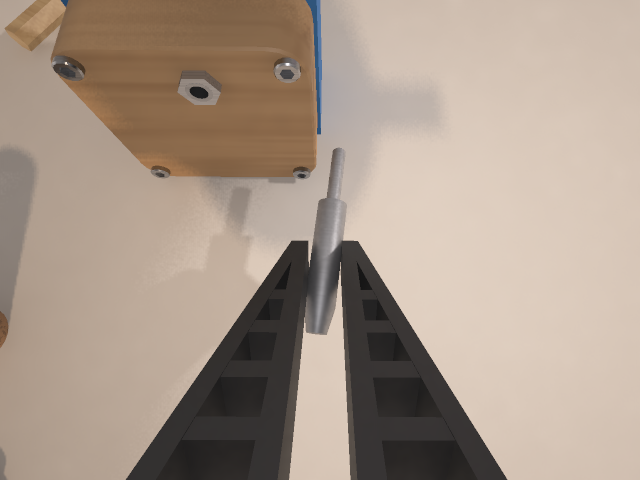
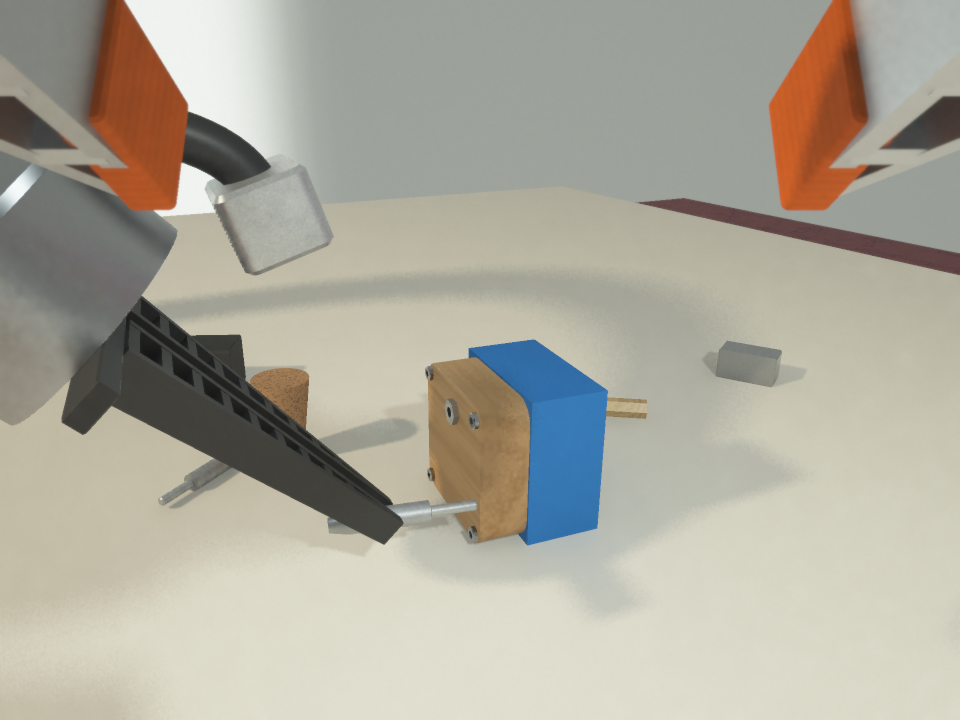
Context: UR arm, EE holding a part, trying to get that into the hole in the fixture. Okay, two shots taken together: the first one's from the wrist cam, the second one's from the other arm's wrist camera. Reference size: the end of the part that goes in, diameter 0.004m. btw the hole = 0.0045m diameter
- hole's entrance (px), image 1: (199, 92)
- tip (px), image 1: (339, 150)
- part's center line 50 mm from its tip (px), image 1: (318, 316)
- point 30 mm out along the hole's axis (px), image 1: (183, 203)
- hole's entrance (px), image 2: (449, 412)
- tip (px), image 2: (476, 504)
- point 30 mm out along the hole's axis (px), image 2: (376, 424)
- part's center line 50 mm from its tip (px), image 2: (340, 523)
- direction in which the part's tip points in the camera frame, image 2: [0.96, -0.09, 0.26]
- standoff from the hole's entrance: 2 mm
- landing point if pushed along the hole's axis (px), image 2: (482, 503)
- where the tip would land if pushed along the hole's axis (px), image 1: (339, 143)
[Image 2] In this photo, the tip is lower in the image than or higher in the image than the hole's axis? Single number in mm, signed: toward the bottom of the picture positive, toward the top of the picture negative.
37
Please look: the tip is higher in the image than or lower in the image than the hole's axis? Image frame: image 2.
lower
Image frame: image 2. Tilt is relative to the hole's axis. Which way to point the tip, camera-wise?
Away from the camera.
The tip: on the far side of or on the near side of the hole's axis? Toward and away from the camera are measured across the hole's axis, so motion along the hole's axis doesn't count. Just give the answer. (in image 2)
near side
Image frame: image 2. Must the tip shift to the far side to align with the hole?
yes
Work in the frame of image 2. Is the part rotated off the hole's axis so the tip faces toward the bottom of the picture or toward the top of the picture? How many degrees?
down, 4°
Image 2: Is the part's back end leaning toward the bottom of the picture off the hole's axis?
no
